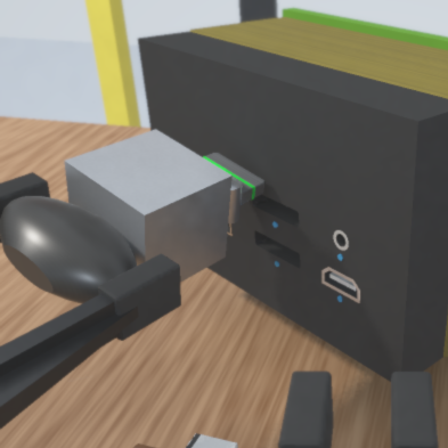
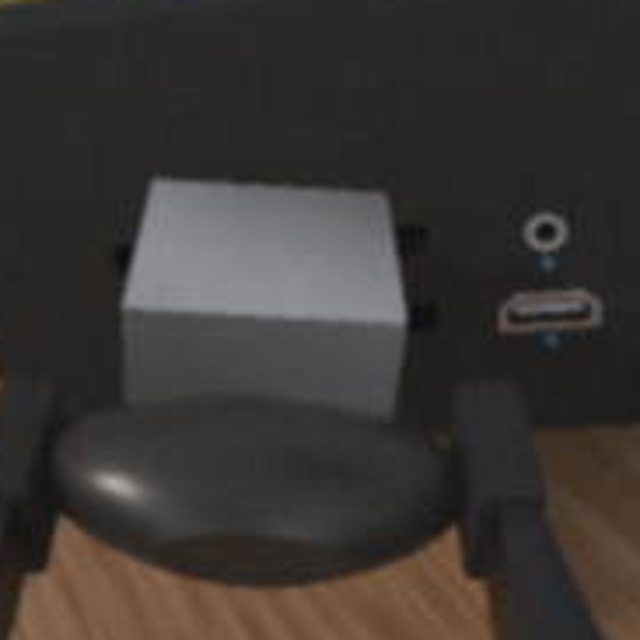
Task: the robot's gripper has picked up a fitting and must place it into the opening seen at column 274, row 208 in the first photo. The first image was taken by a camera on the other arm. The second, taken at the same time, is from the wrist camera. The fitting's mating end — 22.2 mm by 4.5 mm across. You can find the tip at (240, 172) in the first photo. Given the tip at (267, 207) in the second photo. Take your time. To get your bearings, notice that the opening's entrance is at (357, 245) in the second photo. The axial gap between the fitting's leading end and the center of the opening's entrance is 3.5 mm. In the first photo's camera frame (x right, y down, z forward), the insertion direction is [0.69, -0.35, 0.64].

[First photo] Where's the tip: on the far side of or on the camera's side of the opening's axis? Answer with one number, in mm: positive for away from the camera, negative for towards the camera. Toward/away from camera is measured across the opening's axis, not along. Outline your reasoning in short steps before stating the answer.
The first photo: tip at (240, 172), opening at (274, 208)
The second photo: tip at (267, 207), opening at (357, 245)
Let g be the gap along the axis, d the offset away from the first photo's camera, and s the offset downward in the first photo
s ≈ -14.6 mm
In the first photo it looks 6.2 mm out along the axis: 0.83 g + 0.56 d + 0.02 s = 6.2
In the second photo it looks -14.9 mm across the axis (right is positive): -0.7 d + 0.72 s = -14.9
Solving: g = 3.6 mm, d = 6.3 mm
So: 6.3

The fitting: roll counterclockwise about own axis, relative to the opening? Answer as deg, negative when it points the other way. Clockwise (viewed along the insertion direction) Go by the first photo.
-13

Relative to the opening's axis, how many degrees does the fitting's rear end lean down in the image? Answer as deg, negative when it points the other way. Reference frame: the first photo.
6

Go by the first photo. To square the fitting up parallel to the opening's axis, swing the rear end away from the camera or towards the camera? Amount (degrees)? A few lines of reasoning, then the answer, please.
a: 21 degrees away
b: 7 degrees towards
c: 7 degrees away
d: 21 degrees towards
If it were straight, the fitting would be seen about 57° from end-on
It's seen about 50° from end-on
Its rear end leans 57 - 50 = 7° towards the camera, so its tip points away from the camera
So: c

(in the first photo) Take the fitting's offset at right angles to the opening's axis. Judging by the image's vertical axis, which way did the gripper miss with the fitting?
Up

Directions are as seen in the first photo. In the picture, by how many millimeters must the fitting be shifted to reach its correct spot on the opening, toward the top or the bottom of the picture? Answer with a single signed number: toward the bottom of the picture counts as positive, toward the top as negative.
+14.6 mm

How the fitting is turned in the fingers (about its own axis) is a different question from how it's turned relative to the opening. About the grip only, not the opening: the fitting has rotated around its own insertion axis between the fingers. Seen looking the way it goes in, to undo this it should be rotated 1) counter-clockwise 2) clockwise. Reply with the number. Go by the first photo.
1

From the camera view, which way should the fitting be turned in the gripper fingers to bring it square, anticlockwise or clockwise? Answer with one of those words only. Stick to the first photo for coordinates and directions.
anticlockwise
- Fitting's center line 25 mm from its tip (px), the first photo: (180, 199)
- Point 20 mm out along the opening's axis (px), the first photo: (223, 227)
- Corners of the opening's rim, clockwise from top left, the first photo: (251, 189), (298, 211), (299, 228), (252, 205)
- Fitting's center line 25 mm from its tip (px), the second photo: (263, 296)
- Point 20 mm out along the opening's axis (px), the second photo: (342, 314)
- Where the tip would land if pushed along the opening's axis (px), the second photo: (271, 197)
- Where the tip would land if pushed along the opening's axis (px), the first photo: (248, 169)
